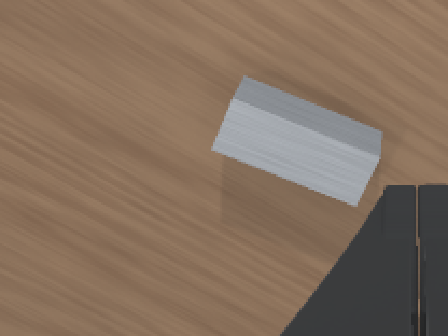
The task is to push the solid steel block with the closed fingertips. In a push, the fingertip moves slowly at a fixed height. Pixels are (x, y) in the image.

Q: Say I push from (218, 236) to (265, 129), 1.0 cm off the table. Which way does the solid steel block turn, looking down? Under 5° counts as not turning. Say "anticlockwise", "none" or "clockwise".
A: clockwise
